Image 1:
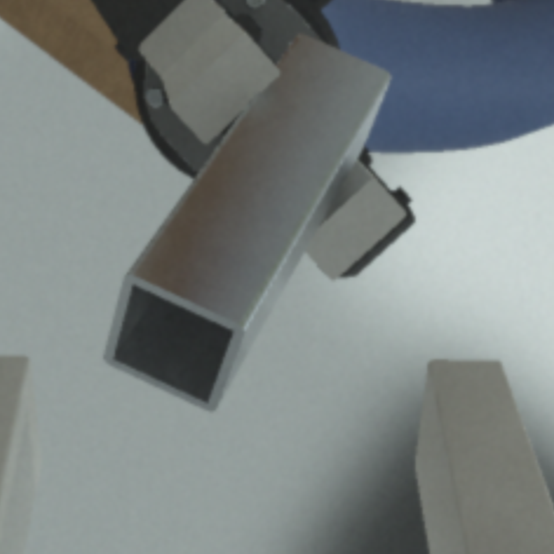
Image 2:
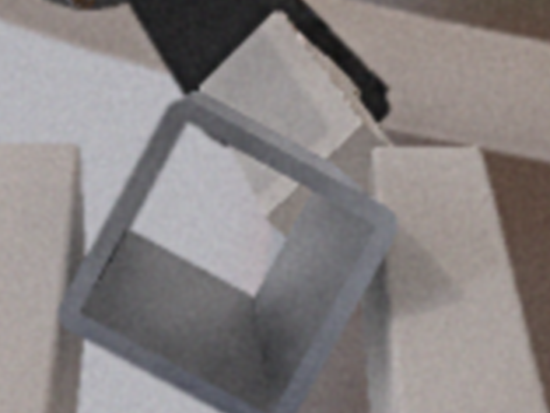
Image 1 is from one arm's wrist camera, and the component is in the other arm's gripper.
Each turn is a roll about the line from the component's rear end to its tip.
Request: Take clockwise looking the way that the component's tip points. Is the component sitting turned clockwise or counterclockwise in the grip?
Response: clockwise
